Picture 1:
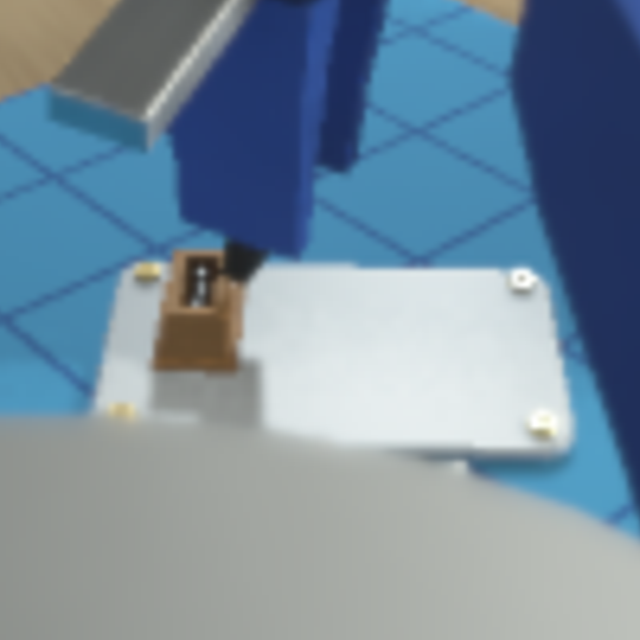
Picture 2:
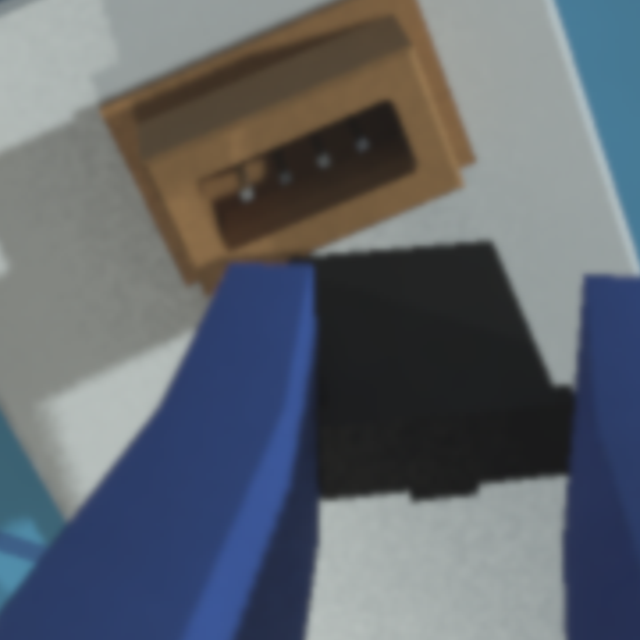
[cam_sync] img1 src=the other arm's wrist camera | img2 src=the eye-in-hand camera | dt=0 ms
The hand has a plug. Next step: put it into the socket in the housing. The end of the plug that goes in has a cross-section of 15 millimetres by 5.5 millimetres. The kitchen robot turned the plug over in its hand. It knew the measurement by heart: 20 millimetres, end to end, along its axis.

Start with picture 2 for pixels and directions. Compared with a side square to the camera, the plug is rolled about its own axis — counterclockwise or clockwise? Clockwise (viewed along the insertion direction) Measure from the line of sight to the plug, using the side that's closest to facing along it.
Clockwise
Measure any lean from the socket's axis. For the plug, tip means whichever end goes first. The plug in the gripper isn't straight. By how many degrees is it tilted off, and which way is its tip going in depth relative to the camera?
11°, tip toward the camera
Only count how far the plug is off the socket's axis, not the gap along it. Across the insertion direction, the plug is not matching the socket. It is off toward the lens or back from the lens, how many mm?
Back from the lens, 8.3 mm.
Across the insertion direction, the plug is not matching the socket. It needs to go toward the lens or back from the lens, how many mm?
Toward the lens, 8.3 mm.
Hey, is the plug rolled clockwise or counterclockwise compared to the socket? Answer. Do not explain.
Clockwise
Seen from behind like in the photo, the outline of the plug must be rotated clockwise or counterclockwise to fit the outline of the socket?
counterclockwise
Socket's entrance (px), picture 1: (199, 281)
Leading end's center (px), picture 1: (248, 260)
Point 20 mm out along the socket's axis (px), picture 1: (197, 183)
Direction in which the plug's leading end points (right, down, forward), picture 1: [-0.15, 0.83, 0.54]
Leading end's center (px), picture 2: (390, 278)
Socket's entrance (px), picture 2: (306, 176)
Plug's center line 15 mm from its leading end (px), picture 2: (432, 403)
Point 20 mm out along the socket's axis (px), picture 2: (343, 282)
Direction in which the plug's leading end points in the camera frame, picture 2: [-0.20, -0.68, 0.71]
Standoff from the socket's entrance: 2.8 mm
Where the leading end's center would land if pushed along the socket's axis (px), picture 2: (384, 264)
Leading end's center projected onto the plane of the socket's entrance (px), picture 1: (248, 273)
